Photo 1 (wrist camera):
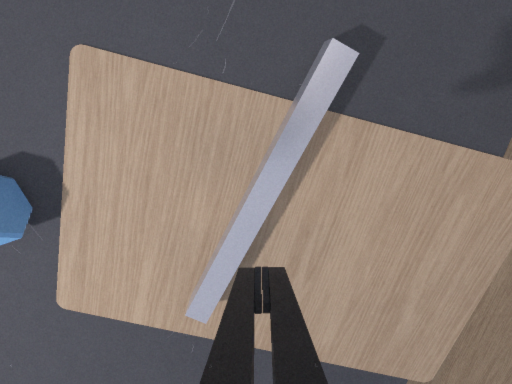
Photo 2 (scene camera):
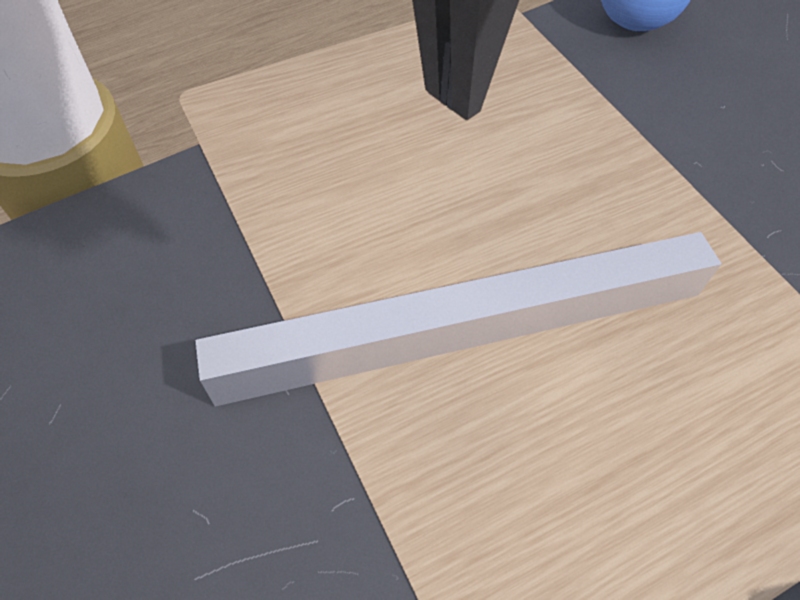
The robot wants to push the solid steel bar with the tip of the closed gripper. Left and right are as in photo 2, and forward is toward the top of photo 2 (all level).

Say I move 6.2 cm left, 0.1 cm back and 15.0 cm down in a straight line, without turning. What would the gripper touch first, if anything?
The solid steel bar
